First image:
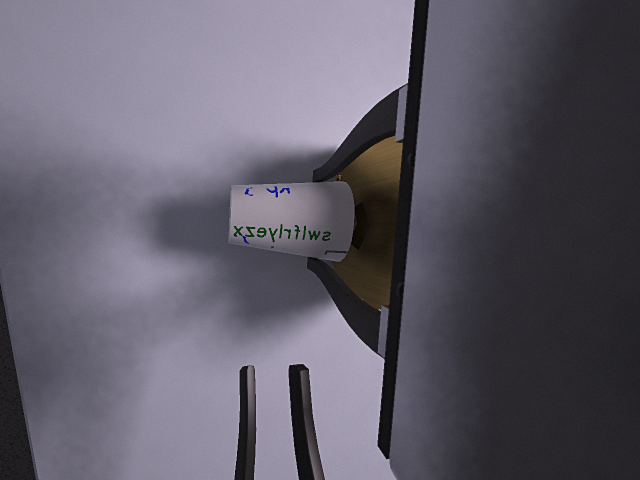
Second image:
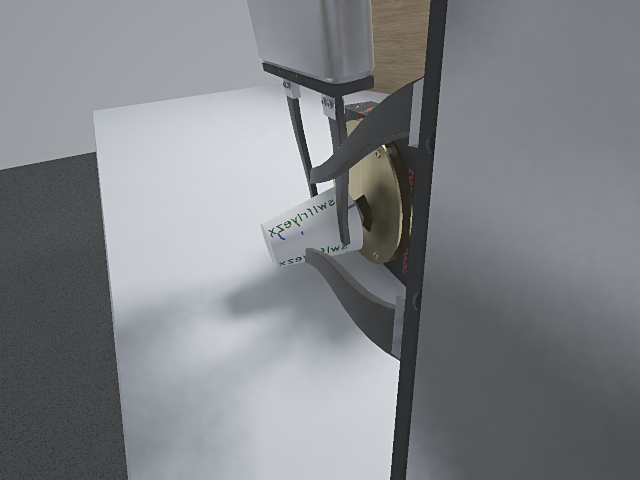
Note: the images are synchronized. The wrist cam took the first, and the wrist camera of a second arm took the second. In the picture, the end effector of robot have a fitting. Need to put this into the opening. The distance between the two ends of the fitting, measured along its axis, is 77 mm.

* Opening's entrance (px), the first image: (356, 226)
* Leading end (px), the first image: (348, 222)
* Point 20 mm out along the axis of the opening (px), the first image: (330, 223)
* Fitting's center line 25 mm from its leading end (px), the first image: (313, 220)
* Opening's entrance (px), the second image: (364, 213)
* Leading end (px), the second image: (356, 214)
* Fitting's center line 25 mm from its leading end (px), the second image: (329, 224)
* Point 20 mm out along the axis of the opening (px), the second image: (342, 218)
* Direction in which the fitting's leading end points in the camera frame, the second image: [0.91, -0.33, 0.24]
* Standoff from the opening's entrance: 6 mm
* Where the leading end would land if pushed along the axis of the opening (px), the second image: (363, 212)
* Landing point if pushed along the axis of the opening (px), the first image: (355, 223)

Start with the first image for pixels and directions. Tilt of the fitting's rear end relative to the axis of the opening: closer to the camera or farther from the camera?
Farther

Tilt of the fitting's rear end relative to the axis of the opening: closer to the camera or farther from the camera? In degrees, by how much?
6° farther

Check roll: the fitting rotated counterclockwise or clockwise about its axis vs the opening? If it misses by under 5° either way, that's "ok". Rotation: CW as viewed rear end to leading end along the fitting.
ok

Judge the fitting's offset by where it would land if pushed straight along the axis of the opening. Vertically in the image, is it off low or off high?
High

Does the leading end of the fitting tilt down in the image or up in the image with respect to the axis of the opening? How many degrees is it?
1° up

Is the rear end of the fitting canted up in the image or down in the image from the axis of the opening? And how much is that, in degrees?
1° down
